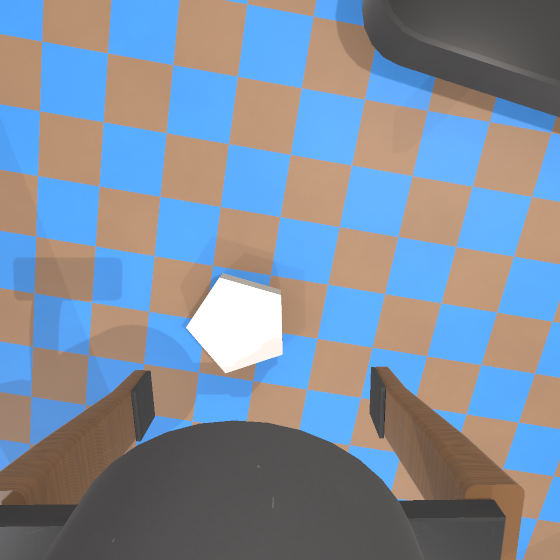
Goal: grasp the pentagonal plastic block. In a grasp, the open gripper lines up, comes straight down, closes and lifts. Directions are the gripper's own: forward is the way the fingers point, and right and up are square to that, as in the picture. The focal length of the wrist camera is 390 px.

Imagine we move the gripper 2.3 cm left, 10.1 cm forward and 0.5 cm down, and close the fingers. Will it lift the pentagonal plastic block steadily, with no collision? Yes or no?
Yes

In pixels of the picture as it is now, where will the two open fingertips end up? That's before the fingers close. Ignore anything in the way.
[169, 324] and [302, 322]
